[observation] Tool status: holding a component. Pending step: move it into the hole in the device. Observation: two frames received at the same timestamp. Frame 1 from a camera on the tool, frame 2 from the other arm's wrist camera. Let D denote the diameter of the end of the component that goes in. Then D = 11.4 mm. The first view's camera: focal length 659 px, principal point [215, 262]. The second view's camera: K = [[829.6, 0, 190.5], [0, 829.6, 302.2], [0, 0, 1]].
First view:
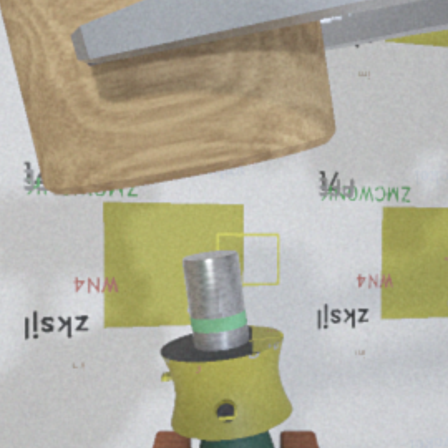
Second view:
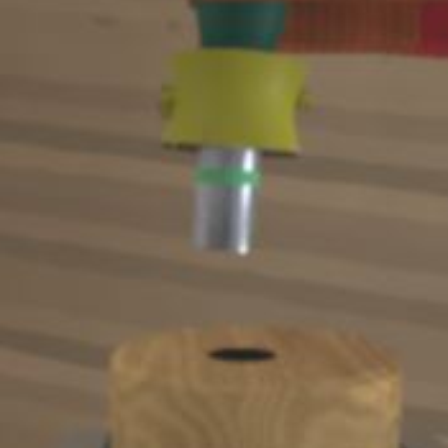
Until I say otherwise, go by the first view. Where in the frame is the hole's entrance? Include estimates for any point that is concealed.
[214, 159]

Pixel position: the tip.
[209, 255]

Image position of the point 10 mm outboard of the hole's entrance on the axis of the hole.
[224, 211]

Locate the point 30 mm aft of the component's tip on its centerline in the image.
[229, 397]

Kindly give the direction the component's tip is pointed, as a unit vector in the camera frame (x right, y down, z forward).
[-0.13, -0.98, -0.14]

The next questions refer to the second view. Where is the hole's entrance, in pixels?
[241, 354]

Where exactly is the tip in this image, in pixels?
[221, 250]

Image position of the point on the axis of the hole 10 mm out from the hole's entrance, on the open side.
[242, 300]

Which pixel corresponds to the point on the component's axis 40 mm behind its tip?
[239, 28]

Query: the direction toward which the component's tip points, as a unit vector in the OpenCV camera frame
[-0.08, 0.99, 0.10]

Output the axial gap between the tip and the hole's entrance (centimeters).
1.9 cm

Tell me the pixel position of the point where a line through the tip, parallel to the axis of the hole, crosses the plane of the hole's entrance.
[221, 349]

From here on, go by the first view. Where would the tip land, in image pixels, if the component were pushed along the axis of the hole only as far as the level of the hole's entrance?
[191, 162]

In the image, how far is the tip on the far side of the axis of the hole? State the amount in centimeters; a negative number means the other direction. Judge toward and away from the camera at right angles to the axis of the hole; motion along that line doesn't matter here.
0.4

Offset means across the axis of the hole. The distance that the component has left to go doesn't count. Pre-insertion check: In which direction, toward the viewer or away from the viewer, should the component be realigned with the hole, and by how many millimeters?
Toward the viewer, 4 mm

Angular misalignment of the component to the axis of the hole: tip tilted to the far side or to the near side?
far side

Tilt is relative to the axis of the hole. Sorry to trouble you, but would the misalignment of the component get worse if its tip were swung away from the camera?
Yes

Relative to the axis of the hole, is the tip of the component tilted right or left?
right

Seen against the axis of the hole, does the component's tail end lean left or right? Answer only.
left
